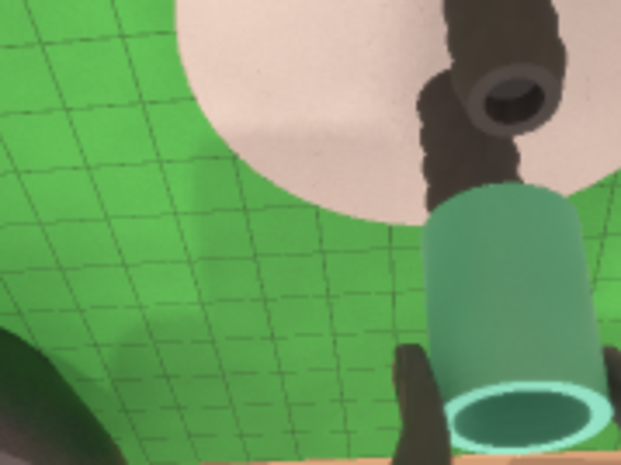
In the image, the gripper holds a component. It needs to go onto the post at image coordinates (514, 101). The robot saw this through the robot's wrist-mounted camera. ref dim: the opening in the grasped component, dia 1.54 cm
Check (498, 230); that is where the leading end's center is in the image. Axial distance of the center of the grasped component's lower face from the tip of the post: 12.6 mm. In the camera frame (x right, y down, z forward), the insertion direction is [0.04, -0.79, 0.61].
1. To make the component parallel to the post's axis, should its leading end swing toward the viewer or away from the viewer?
Away
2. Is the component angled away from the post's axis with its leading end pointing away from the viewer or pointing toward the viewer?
Toward
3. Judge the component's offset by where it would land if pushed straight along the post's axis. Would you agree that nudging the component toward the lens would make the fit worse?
No
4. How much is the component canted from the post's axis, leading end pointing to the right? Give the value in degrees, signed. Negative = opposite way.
1
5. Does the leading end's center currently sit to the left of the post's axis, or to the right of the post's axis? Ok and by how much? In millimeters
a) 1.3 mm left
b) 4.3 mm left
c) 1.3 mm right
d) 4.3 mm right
b
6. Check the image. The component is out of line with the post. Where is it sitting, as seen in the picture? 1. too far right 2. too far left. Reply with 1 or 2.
2
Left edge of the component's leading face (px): (422, 241)
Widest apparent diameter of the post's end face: 96 px
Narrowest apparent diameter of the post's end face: 71 px
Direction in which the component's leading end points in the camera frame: [0.03, -0.86, 0.51]
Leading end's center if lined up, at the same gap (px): (526, 170)
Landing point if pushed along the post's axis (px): (489, 161)
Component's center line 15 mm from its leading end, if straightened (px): (512, 323)
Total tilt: 7 degrees
